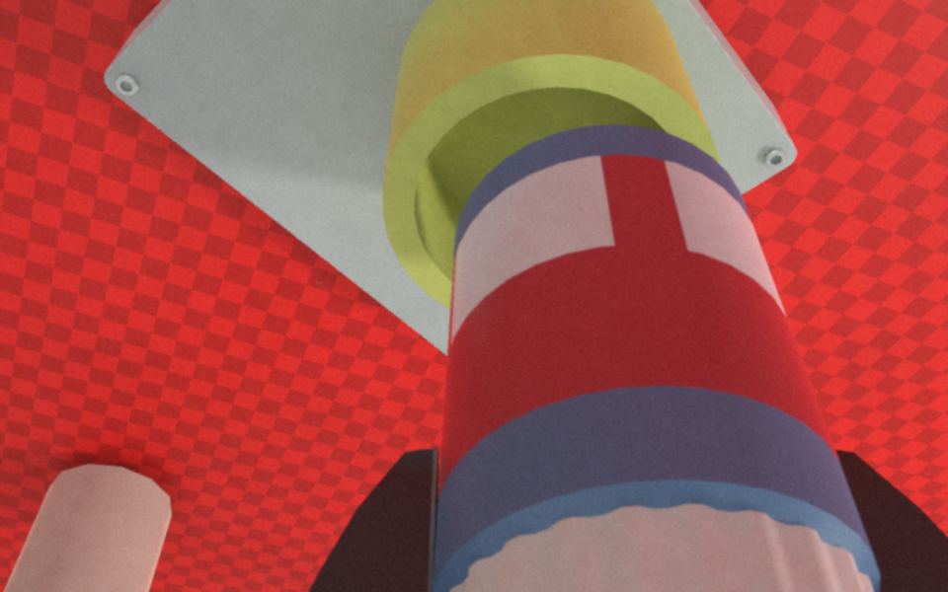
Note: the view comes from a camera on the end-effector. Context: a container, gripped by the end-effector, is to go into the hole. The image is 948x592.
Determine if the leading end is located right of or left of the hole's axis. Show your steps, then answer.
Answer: Leading end at (598, 246), hole at (551, 211)
Gap along the axis ≈ 19.5 mm
Pushed straight in, it lands at (588, 186)
Its miss has a component of 40.3 px right
Scale that way ≈ 4.9 px/mm
Offset = 40.3 / 4.9 = 8.2 mm
So: Right
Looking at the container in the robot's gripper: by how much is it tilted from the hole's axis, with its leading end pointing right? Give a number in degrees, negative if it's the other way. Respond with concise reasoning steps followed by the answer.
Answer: Leading end at (598, 246)
50 mm back along its center line: (628, 461)
If it were straight, that would be at (636, 462)
The difference has a component of 7.5 px left
At about 7.07 px/mm, that's 7.5 / 7.07 = 1.1 mm
Its rear end leans asin(1.1 / 50) = 1° that way, so its leading end points right
So: 1
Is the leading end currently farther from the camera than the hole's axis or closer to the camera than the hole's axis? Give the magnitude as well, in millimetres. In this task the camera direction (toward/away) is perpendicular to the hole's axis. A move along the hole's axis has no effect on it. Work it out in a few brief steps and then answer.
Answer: Leading end at (598, 246), hole at (551, 211)
Gap along the axis ≈ 19.5 mm
Pushed straight in, it lands at (588, 186)
Its miss has a component of 18.6 px closer to the camera
Scale that way ≈ 3.97 px/mm
Offset = 18.6 / 3.97 = 4.7 mm
So: Closer, 4.7 mm
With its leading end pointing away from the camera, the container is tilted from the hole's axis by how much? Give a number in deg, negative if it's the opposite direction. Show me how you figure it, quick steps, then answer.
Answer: If it were straight, the container would be seen about 39° from end-on
It's seen about 39° from end-on
Its rear end leans 39 - 39 = 0°
So: 0
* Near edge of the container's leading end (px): (584, 131)
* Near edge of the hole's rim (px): (531, 89)
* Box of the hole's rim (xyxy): [415, 87, 688, 311]
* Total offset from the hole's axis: 9.5 mm
